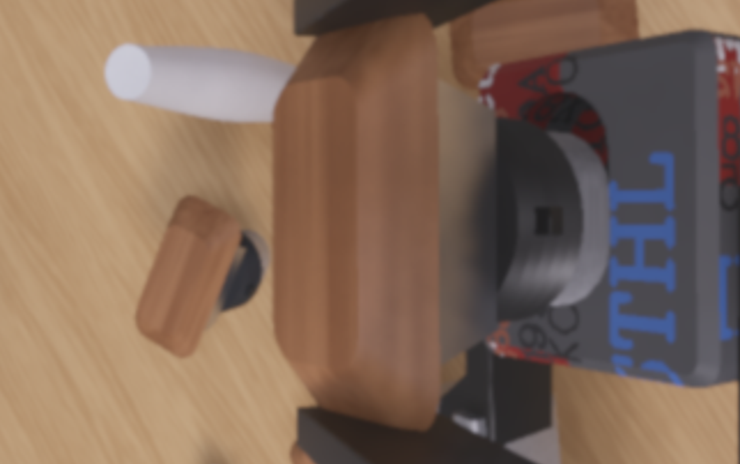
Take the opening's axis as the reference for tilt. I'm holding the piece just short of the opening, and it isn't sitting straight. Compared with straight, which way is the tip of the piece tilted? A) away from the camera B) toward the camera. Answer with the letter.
A

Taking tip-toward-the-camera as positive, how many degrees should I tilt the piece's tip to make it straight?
5 degrees

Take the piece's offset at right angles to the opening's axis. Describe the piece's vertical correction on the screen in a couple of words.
Move it up

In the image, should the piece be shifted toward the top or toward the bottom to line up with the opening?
Toward the top

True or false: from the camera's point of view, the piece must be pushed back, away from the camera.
True

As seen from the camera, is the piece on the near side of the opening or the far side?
near
